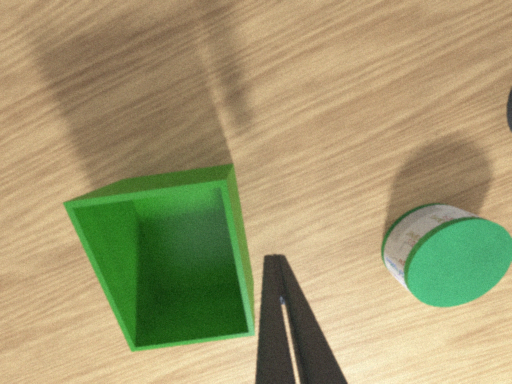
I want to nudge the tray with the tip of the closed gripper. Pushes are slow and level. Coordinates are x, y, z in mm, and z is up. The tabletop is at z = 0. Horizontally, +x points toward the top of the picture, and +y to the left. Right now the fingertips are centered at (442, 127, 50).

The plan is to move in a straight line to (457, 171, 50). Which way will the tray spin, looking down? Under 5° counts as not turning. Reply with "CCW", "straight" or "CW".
CCW

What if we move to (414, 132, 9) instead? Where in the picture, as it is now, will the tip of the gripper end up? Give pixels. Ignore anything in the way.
(261, 256)

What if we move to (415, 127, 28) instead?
(270, 268)

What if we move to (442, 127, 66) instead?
(277, 273)

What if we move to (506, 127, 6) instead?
(269, 154)
